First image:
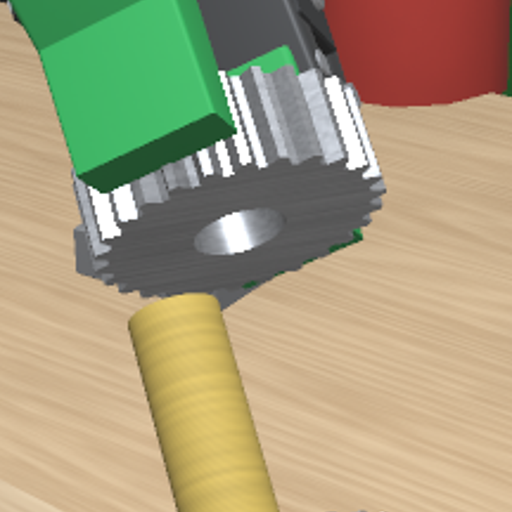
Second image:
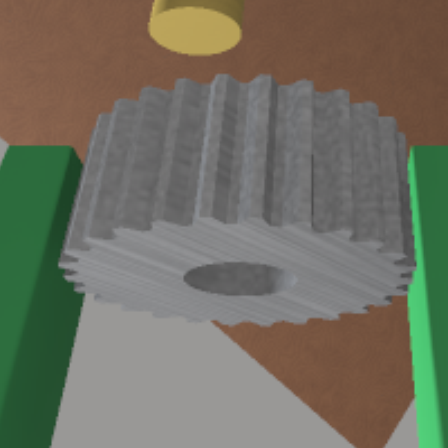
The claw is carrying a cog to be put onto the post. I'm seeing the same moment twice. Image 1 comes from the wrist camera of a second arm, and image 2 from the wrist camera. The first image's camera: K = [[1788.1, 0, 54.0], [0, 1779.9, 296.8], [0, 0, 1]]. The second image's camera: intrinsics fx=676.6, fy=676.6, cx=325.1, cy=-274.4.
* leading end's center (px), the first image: (240, 232)
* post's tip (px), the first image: (173, 314)
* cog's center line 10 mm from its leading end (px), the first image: (221, 171)
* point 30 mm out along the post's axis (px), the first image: (121, 129)
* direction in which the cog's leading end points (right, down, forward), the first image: [0.22, 0.89, -0.39]
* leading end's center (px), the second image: (250, 149)
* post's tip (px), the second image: (195, 32)
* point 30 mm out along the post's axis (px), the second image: (151, 305)
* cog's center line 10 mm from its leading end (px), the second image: (243, 237)
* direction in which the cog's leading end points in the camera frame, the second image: [0.00, -0.61, 0.80]
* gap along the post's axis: 11.1 mm
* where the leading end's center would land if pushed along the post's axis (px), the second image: (257, 67)
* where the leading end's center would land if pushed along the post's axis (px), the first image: (261, 301)
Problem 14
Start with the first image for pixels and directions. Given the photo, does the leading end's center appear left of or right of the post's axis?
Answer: right
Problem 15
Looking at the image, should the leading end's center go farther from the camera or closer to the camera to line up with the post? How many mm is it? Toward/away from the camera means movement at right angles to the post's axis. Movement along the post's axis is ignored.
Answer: 4.6 mm closer
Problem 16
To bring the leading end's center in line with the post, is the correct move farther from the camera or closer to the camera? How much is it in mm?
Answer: 4.6 mm closer
